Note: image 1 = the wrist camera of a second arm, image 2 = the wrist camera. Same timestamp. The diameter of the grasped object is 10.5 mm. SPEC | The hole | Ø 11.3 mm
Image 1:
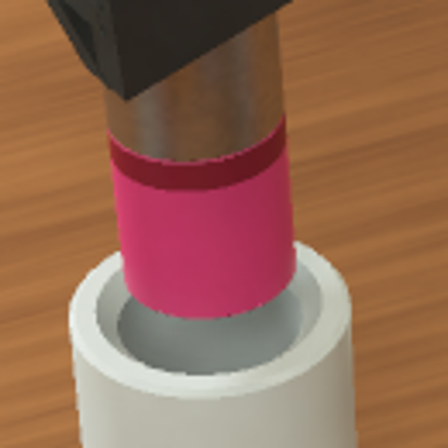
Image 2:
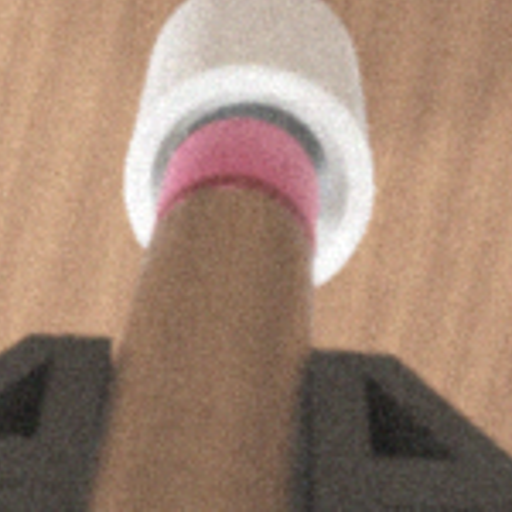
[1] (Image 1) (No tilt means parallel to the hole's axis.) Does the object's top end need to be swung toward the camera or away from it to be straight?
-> The top end needs to be swung toward the camera.
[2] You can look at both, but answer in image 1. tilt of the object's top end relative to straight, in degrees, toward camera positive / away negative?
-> -2°
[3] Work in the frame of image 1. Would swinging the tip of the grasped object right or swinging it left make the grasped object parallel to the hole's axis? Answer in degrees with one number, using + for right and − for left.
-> -1
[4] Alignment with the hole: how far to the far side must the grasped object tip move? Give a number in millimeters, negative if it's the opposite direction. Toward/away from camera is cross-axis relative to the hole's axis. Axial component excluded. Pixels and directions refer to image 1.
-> -1
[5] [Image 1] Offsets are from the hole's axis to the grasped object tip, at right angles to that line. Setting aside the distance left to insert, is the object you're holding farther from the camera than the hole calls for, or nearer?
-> Farther
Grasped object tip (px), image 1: (210, 273)
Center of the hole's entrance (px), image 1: (208, 304)
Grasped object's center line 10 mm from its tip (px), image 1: (197, 134)
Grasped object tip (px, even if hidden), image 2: (241, 191)
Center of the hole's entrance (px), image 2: (249, 187)
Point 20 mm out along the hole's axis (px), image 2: (241, 335)
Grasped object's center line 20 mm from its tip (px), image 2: (218, 342)
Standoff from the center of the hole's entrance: 2 mm
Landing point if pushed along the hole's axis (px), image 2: (242, 180)
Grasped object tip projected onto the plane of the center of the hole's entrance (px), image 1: (211, 297)
